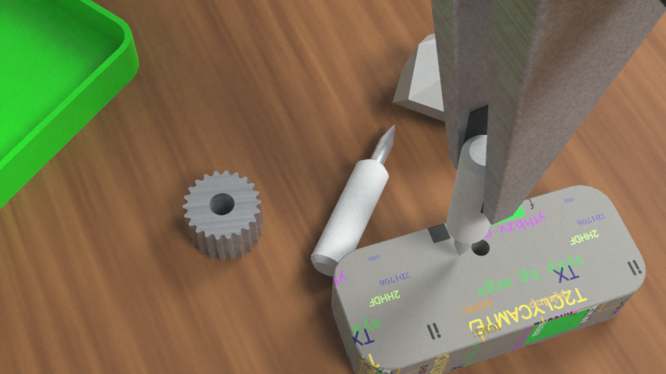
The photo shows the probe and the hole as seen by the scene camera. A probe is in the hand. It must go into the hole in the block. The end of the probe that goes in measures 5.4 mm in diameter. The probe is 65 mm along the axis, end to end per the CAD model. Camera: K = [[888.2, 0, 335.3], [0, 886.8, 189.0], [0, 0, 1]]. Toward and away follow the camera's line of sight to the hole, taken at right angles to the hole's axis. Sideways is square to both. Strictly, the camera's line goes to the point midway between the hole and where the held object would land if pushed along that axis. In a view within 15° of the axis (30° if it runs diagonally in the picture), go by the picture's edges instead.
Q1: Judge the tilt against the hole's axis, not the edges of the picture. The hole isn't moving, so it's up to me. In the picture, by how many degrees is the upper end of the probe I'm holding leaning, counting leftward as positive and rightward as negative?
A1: 2°
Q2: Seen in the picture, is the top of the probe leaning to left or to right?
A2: left
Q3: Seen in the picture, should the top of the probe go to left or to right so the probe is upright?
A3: right
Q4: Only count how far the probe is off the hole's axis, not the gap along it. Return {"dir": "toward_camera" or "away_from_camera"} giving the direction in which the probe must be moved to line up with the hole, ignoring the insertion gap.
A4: {"dir": "away_from_camera"}
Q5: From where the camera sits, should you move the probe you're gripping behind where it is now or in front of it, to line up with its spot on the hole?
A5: Behind
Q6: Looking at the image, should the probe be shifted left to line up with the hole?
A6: No
